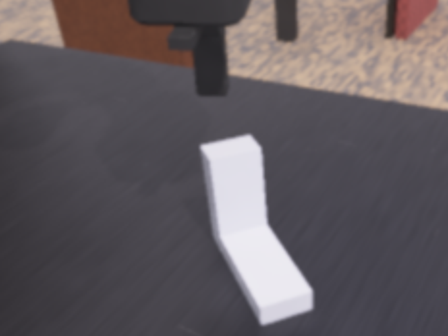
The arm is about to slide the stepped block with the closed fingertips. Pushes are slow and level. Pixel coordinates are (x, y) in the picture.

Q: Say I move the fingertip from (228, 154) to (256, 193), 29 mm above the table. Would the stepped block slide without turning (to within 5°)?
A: No
